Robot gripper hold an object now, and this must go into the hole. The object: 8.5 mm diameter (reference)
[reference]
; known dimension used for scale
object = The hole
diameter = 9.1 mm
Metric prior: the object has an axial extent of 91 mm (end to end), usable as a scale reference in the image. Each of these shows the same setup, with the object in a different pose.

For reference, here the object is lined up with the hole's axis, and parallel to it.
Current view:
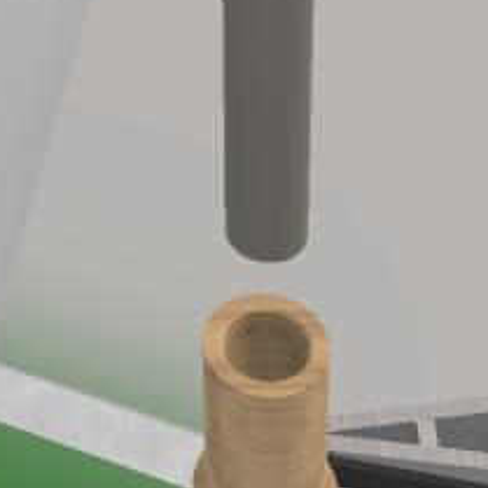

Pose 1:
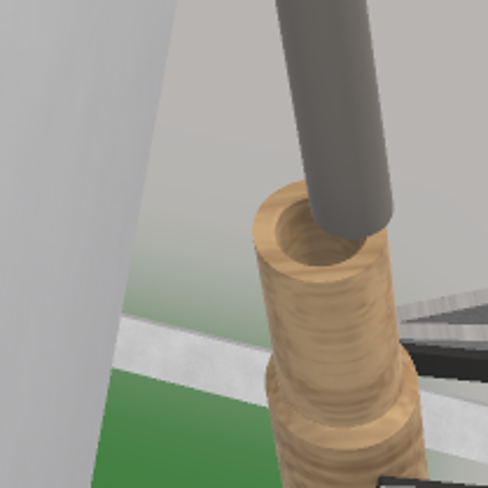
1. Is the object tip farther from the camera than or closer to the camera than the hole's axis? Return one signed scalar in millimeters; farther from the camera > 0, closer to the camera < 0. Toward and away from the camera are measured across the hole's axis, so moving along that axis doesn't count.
2
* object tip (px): (351, 206)
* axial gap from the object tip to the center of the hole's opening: 0 mm

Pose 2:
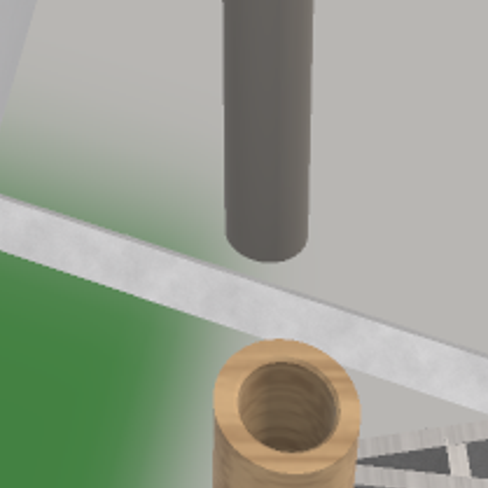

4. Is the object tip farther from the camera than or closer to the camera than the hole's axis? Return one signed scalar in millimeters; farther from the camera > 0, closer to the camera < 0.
18
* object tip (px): (266, 231)
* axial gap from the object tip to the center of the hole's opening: 2 mm

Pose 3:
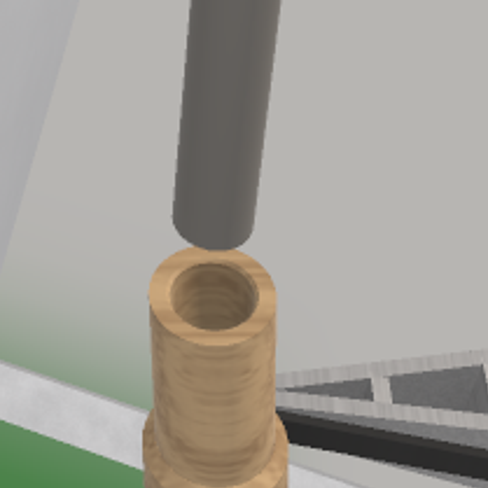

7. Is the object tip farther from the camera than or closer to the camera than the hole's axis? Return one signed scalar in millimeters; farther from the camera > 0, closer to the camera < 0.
0
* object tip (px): (212, 219)
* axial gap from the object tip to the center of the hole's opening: 11 mm

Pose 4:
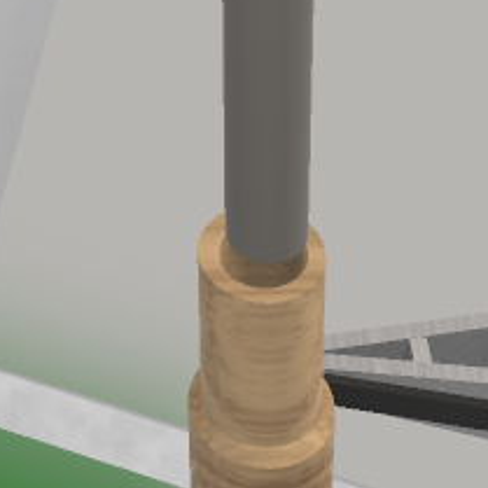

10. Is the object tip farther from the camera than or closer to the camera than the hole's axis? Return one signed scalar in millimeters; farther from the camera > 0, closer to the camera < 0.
-4
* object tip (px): (266, 231)
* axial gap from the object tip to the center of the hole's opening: 7 mm

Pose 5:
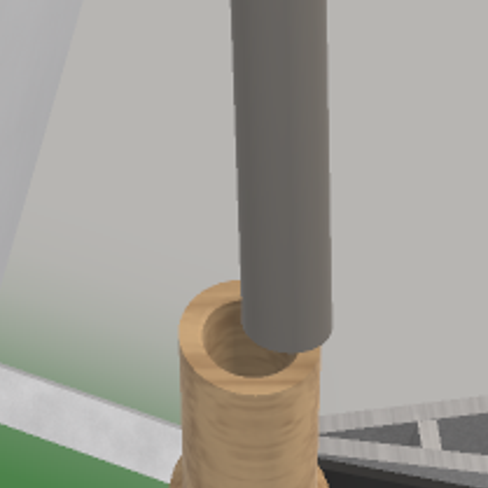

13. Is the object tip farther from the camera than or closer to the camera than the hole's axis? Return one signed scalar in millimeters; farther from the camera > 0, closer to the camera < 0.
-1
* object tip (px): (287, 323)
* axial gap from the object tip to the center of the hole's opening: 3 mm

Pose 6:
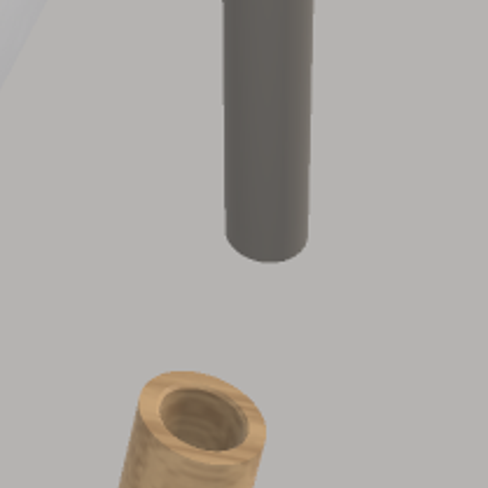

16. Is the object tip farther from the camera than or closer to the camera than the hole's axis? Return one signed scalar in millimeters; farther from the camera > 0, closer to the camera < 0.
3
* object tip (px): (266, 231)
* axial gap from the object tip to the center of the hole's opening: 21 mm

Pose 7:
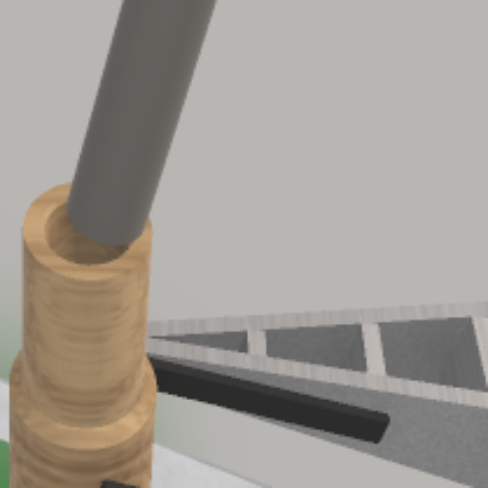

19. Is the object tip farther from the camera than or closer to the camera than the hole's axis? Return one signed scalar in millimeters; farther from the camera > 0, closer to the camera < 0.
0
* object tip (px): (106, 213)
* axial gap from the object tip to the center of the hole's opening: 3 mm
